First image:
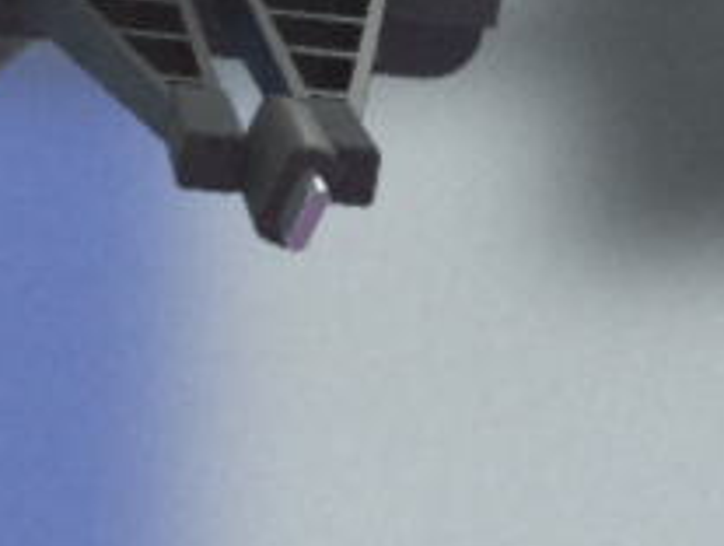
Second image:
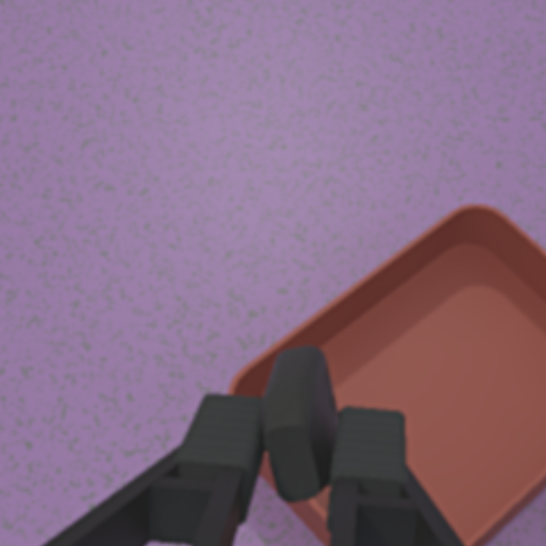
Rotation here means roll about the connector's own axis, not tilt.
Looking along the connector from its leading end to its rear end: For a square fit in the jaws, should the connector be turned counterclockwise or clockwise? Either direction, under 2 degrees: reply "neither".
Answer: Counterclockwise
